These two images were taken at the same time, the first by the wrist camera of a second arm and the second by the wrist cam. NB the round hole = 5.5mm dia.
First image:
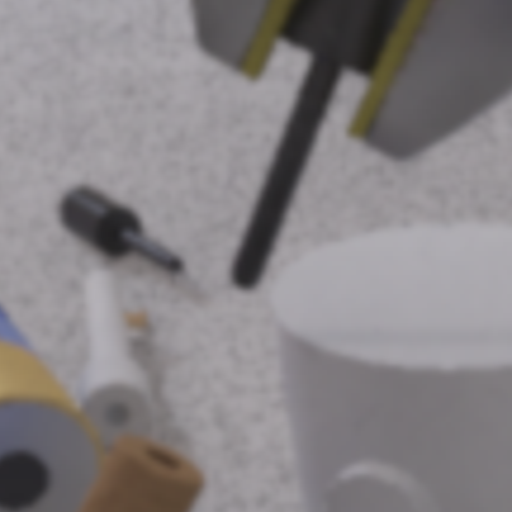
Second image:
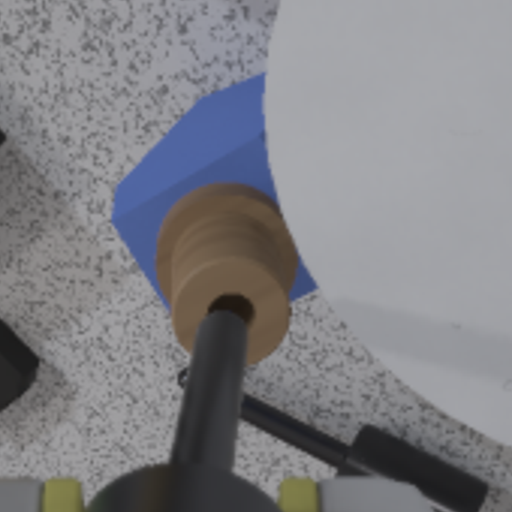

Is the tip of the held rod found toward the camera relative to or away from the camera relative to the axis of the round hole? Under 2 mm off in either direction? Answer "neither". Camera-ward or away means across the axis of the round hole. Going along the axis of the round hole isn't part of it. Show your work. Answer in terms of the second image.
The second image: tip at (223, 327), round hole at (231, 315)
The first image: tip at (240, 289), round hole at (162, 458)
Let g be the gap along the axis, d the offset away from the second image's camera, and s the offset to the right in the second image
s ≈ -0.8 mm
In the second image it looks 0.9 mm out along the axis: 0.41 g + 0.91 d + 0.01 s = 0.9
In the first image it looks 26.2 mm out along the axis: 0.96 g - 0.28 d + 0.01 s = 26.2
Solving: g = 24.4 mm, d = -10.0 mm
So: Toward
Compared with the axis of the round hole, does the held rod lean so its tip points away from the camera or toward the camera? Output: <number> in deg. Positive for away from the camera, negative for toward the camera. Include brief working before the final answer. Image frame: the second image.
If it were straight, the held rod would be seen about 25° from end-on
It's seen about 26° from end-on
Its tail end leans 26 - 25 = 1° away from the camera, so its tip points toward the camera
So: -1
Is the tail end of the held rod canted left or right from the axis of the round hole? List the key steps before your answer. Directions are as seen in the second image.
Tip at (223, 327)
20 mm back along its center line: (204, 442)
If it were straight, that would be at (232, 438)
The difference has a component of 27.9 px left
At about 13.29 px/mm, that's 27.9 / 13.29 = 2.1 mm
Its tail end leans asin(2.1 / 20) = 6° that way, so its tip points right
So: Left
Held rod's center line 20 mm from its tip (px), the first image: (291, 156)
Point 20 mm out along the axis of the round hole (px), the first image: (228, 332)
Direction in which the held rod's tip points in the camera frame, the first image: [-0.39, 0.89, 0.22]
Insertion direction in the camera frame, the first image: [-0.49, 0.85, 0.19]
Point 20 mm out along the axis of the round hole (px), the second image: (238, 399)
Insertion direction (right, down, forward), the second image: [0.00, -0.56, 0.83]
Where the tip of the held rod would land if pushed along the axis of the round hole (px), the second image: (216, 232)
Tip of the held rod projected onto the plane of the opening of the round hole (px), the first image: (163, 437)
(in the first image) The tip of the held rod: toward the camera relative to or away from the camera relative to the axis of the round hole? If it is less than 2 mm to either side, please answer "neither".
Away
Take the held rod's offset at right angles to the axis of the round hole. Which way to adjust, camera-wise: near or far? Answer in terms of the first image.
Near.
